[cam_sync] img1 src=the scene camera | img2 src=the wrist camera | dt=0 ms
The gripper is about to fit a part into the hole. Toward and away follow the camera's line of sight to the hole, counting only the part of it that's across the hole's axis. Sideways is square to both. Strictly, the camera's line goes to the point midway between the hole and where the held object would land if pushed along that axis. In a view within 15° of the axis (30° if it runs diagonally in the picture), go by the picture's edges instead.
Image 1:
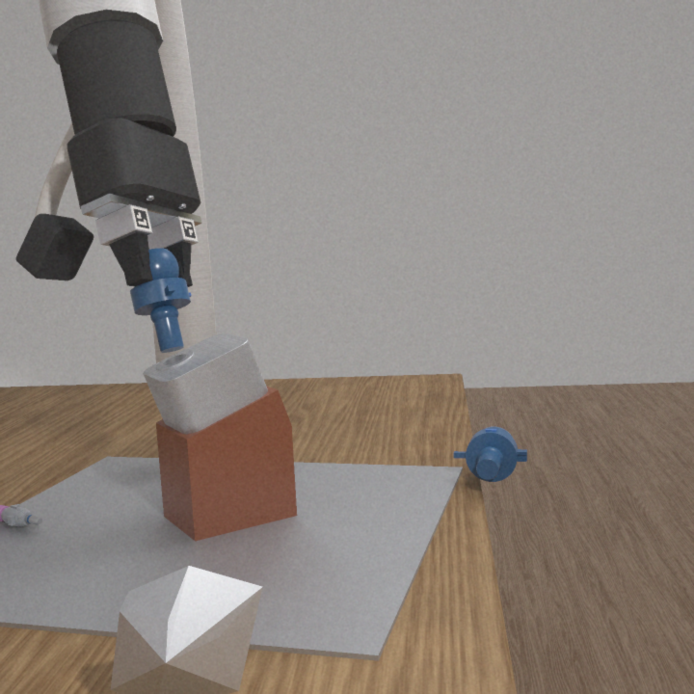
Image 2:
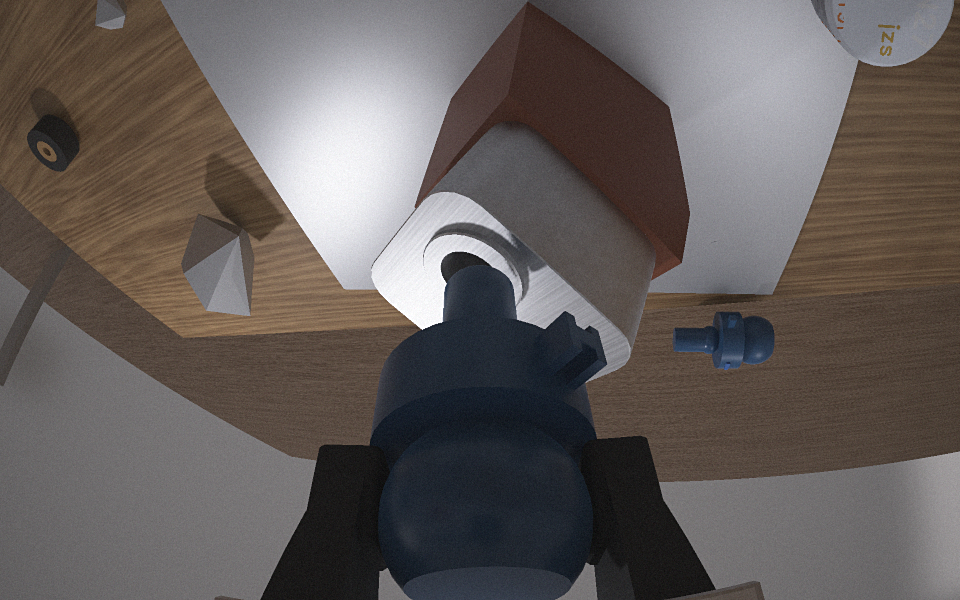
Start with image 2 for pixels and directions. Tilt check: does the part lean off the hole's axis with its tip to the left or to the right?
Left
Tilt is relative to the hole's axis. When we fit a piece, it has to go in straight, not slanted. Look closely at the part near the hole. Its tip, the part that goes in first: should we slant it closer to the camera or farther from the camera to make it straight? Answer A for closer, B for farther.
A
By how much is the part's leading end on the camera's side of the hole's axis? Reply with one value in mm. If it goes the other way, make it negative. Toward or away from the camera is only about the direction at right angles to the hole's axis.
+4.1
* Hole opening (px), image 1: (174, 359)
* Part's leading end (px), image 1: (172, 349)
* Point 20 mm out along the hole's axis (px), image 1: (162, 331)
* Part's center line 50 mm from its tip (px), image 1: (155, 276)
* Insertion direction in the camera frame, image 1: [0.32, 0.90, 0.31]
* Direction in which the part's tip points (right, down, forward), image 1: [0.24, 0.96, -0.13]
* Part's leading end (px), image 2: (479, 292)
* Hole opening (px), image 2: (470, 278)
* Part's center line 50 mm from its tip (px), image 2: (484, 495)
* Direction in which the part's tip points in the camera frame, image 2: [-0.02, -0.64, 0.77]
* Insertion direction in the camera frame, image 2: [0.41, -0.67, 0.62]
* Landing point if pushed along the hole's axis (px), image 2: (488, 276)
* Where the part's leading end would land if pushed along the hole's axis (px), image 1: (175, 357)
